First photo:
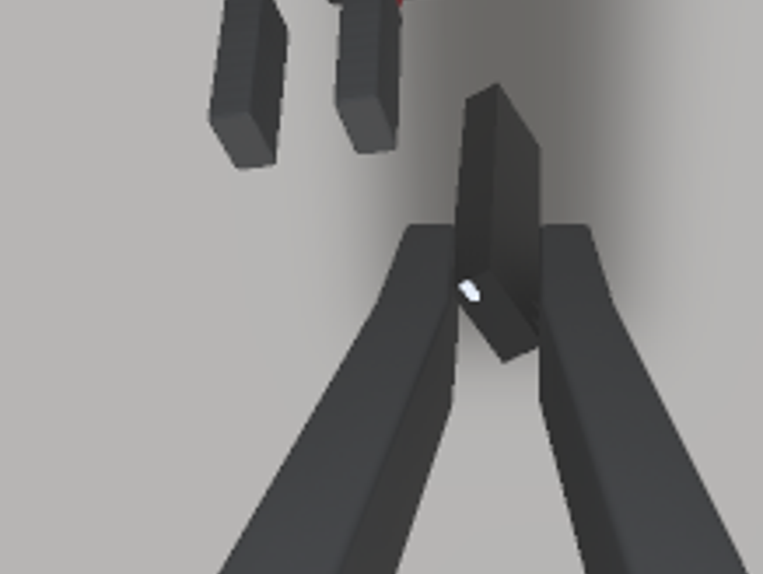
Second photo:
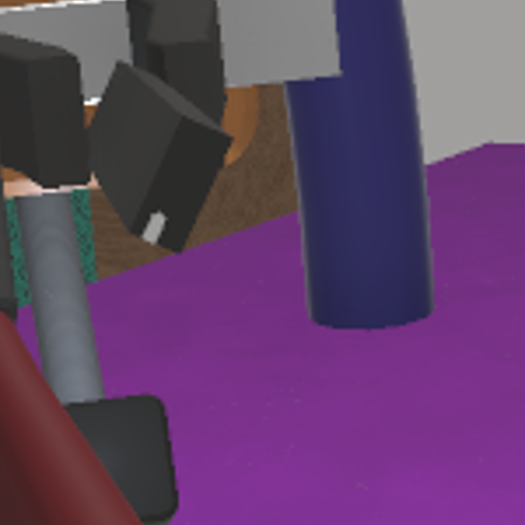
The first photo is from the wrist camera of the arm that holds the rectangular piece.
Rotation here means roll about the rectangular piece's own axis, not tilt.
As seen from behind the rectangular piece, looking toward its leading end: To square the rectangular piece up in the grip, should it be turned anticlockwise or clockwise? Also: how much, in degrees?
Clockwise, 30°
